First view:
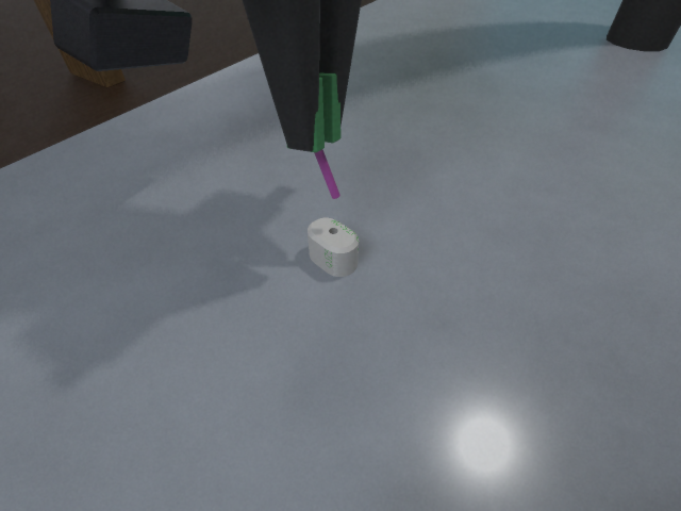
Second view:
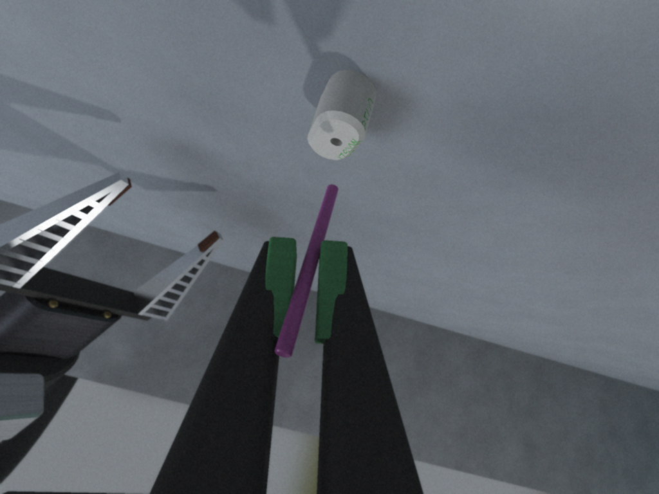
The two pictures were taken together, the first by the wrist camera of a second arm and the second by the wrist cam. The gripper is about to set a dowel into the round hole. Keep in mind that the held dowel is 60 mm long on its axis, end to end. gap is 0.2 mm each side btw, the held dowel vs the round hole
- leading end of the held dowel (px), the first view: (336, 197)
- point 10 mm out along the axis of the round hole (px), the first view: (333, 215)
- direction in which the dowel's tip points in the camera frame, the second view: [0.20, -0.76, 0.62]

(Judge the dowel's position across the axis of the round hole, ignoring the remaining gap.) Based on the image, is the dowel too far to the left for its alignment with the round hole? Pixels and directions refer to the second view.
No
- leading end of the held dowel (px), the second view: (332, 188)
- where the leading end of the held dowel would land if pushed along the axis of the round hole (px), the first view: (336, 226)
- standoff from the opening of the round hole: 18.6 mm
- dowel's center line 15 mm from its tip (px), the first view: (325, 168)
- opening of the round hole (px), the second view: (336, 142)

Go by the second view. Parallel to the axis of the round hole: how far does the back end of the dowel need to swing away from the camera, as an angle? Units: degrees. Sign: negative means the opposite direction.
+22

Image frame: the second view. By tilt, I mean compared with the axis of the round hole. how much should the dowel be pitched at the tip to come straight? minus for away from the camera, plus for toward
+22°
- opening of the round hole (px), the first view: (333, 230)
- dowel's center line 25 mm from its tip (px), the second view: (316, 241)
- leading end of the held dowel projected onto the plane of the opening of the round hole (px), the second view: (345, 144)

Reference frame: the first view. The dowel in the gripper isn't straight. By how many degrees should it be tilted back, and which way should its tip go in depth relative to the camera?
12°, tip away from the camera

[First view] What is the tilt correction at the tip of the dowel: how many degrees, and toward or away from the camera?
12° away from the camera

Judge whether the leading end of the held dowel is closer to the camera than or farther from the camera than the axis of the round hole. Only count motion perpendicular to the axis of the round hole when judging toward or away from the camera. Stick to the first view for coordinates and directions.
farther

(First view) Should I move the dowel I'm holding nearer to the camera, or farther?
I should move it nearer.

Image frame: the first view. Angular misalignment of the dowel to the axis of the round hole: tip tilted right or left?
right

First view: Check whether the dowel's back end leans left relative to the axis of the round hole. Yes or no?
yes
